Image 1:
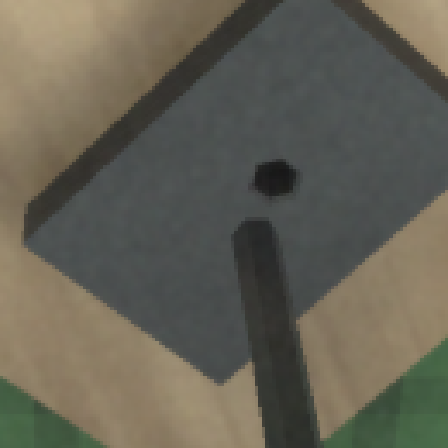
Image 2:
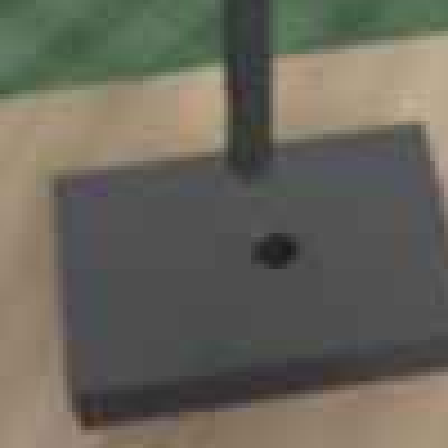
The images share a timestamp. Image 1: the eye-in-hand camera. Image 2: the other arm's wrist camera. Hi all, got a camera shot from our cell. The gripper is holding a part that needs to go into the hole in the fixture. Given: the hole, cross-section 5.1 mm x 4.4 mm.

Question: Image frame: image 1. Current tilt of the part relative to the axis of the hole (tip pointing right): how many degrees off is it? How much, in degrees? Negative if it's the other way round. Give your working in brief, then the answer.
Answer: Tip at (255, 235)
30 mm back along its center line: (286, 401)
If it were straight, that would be at (271, 424)
The difference has a component of 17.1 px right
At about 11.55 px/mm, that's 17.1 / 11.55 = 1.5 mm
Its rear end leans asin(1.5 / 30) = 3° that way, so its tip points left
Answer: -3
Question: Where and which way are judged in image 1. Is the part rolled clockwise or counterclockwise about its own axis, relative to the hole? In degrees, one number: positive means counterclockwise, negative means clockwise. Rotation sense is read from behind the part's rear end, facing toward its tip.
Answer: -21
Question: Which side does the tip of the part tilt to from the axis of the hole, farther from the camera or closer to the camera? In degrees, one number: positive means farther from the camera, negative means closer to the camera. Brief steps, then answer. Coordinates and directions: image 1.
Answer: If it were straight, the part would be seen about 33° from end-on
It's seen about 29° from end-on
Its rear end leans 33 - 29 = 4° closer to the camera, so its tip points farther from the camera
Answer: 4
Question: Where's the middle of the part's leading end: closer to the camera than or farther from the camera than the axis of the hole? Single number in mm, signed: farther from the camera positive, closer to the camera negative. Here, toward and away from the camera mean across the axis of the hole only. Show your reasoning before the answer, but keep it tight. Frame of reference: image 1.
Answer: Image 1: tip at (255, 235), hole at (275, 181)
Image 2: tip at (250, 166), hole at (275, 247)
Let g be the gap along the axis, d the offset away from image 1's camera, and s the offset to the right in image 1
s ≈ -2.6 mm
In image 1 it looks 5.2 mm out along the axis: 0.53 g + 0.85 d + 0.01 s = 5.2
In image 2 it looks 8.6 mm out along the axis: 0.58 g - 0.63 d - 0.52 s = 8.6
Solving: g = 11.4 mm, d = -1.0 mm
Answer: -1.0
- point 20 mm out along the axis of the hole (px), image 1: (286, 289)
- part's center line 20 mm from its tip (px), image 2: (248, 26)
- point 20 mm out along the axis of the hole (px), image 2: (258, 130)
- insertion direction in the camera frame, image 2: [0.03, 0.52, 0.85]
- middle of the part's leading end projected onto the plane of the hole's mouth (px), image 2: (260, 230)
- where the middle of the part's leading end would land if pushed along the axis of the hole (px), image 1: (249, 176)
